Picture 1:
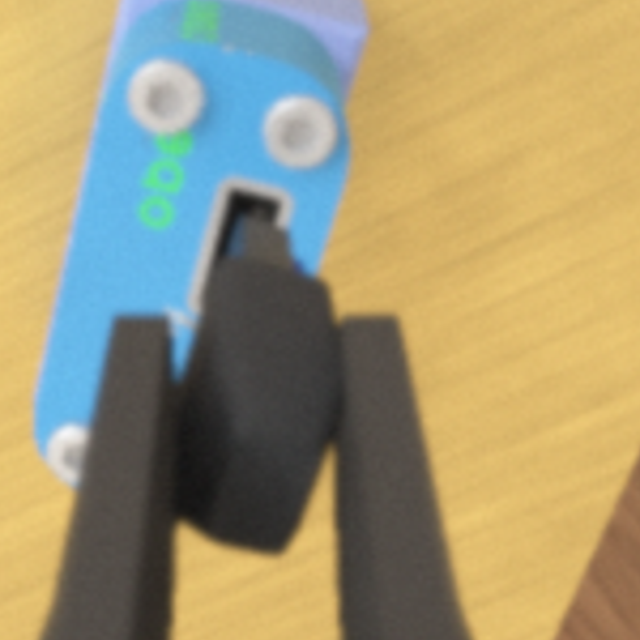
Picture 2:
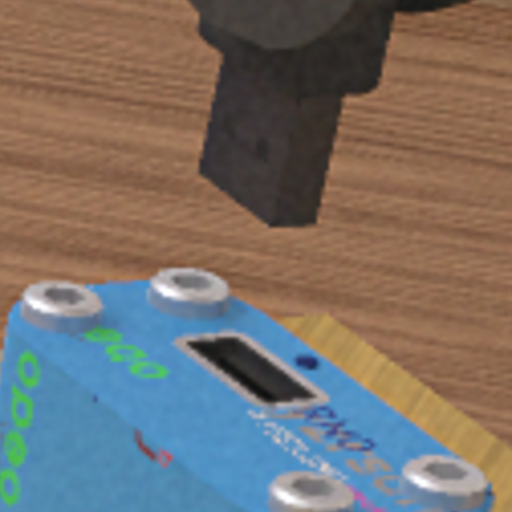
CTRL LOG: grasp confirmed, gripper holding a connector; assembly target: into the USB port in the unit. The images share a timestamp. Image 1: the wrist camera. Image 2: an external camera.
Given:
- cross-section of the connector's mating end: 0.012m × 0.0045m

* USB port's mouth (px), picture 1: [239, 254]
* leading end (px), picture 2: [255, 200]
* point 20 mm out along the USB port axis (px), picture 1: [237, 348]
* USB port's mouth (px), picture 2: [250, 370]
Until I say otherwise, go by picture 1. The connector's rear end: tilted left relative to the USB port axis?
no
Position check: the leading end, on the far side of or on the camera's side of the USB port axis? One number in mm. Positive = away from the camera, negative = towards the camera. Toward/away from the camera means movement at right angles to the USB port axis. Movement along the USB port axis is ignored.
-3.3
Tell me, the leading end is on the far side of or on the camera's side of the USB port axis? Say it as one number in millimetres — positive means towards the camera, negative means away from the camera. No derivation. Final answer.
3.3
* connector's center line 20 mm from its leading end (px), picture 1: [254, 394]
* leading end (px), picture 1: [245, 283]
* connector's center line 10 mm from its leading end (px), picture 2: [280, 86]
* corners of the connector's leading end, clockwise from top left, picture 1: [240, 214], [290, 227], [250, 348], [202, 336]
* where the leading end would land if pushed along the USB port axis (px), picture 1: [246, 222]
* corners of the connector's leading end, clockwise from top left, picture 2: [195, 173], [242, 171], [317, 227], [269, 229]
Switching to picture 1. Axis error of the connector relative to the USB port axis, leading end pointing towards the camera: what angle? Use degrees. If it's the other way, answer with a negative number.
0
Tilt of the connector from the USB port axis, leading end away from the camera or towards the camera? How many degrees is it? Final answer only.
0 degrees
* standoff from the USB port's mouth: 13.9 mm
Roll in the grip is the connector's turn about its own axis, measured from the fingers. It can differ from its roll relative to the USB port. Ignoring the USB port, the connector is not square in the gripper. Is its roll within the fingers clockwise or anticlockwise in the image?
Clockwise
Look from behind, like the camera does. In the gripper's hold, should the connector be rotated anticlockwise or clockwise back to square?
It should be rotated anticlockwise by 17 degrees.
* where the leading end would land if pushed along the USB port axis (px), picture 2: [227, 354]
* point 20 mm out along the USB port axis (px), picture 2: [292, 146]
